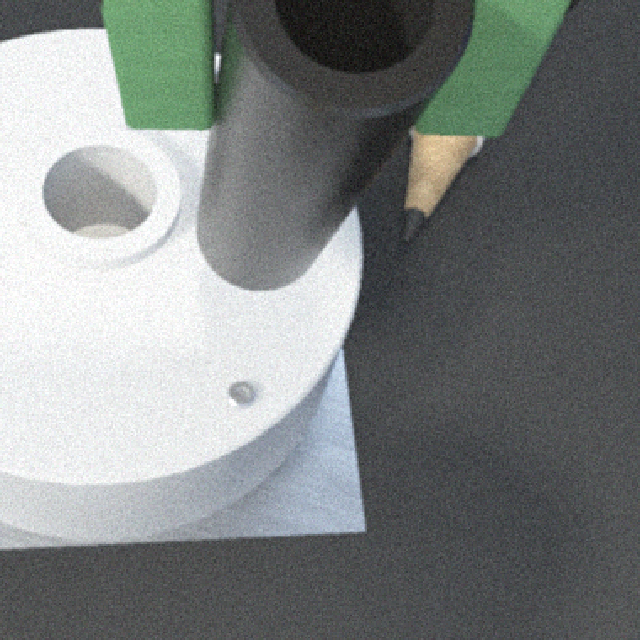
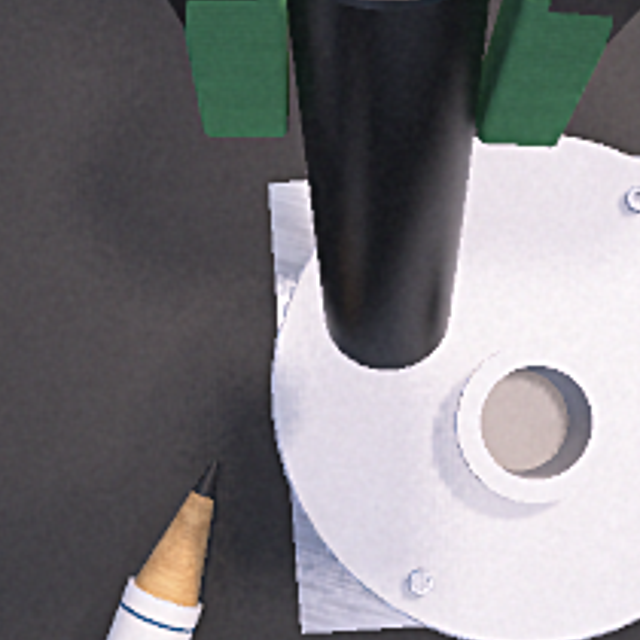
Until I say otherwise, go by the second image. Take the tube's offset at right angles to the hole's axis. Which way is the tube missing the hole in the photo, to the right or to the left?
It's missing it to the left.
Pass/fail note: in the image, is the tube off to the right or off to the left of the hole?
Off to the left
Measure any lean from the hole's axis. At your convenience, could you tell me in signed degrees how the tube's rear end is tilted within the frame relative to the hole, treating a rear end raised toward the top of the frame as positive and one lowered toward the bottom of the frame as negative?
+20°
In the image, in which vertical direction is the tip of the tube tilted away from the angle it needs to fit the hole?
Down
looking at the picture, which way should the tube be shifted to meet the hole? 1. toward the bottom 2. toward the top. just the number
1
